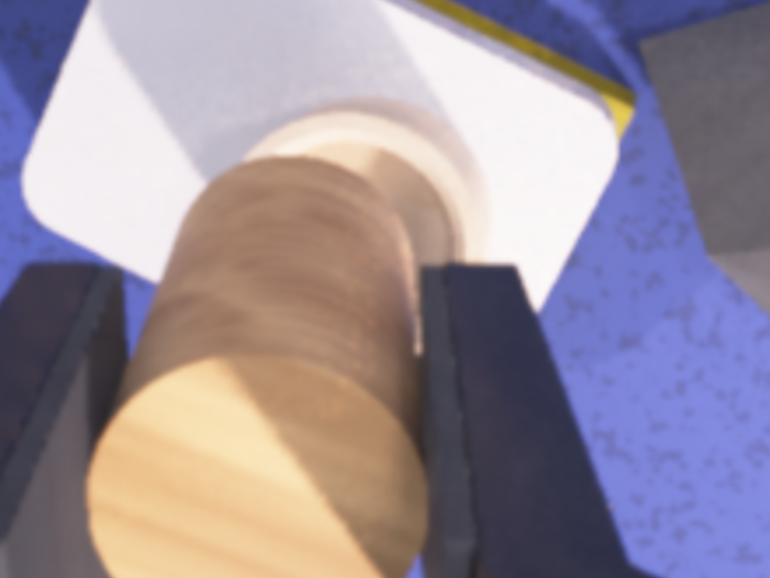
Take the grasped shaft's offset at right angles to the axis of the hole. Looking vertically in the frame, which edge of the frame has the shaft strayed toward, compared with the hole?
The top edge

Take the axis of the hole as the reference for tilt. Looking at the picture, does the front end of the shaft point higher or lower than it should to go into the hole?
higher

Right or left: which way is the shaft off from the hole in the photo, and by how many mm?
Left, 1.6 mm

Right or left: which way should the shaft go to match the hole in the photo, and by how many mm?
Right, 1.6 mm

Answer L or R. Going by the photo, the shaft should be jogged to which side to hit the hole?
R

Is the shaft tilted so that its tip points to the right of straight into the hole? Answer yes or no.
no

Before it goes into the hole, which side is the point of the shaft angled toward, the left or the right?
It's angled toward the left.
